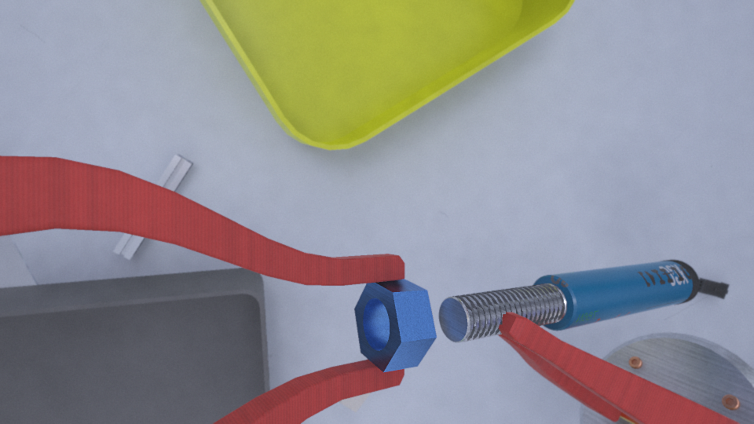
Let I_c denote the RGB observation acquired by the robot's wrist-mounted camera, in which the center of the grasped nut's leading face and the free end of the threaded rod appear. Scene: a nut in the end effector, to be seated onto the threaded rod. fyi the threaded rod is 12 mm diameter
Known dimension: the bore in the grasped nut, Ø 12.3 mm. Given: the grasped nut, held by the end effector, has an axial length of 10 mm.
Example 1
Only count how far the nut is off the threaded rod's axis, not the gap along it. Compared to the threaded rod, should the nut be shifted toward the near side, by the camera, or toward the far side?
Toward the near side, 5.0 mm.
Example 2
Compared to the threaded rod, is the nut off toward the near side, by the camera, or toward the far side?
Toward the far side, 5.0 mm.
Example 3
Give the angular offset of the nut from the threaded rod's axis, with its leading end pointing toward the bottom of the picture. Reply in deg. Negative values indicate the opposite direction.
2
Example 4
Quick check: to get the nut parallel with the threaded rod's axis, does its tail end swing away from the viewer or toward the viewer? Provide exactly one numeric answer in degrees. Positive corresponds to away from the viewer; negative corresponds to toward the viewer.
0
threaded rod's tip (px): (452, 319)
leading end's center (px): (410, 320)
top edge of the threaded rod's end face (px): (448, 297)
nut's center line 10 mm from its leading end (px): (376, 324)
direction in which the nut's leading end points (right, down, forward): [0.85, 0.04, 0.52]
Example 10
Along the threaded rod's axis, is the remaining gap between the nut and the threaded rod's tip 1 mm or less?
no
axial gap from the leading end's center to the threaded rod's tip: 9.4 mm
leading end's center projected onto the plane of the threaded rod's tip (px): (439, 315)
